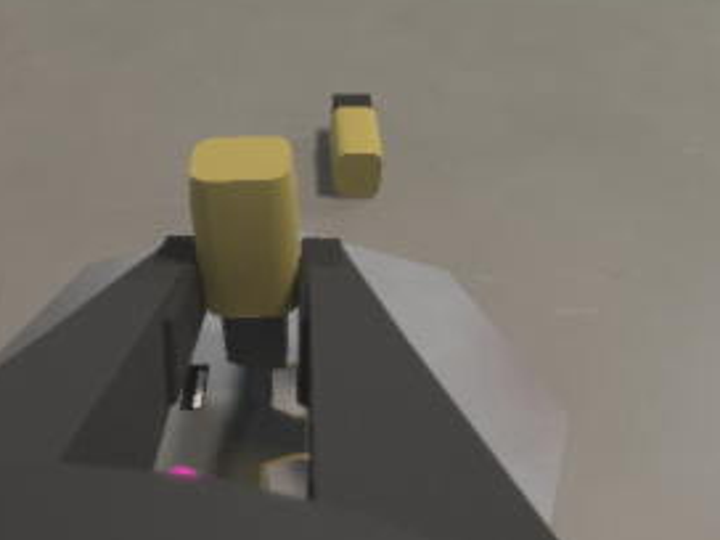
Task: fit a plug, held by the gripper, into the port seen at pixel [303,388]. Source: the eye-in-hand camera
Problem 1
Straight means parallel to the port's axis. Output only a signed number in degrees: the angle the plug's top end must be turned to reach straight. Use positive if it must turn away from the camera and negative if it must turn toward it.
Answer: -3
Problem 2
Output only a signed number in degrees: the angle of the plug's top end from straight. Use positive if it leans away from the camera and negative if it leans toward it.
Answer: 3
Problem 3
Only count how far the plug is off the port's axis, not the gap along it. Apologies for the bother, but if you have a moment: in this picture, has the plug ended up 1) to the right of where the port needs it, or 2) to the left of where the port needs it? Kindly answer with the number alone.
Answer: 2
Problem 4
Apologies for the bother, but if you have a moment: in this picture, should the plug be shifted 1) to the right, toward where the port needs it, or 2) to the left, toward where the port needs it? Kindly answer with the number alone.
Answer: 1
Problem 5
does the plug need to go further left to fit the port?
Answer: no
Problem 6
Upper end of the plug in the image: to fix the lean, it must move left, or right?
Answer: right
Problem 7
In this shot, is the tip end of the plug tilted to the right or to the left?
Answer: It's tilted to the right.
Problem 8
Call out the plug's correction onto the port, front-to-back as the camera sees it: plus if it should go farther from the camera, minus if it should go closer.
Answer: -5.9 mm
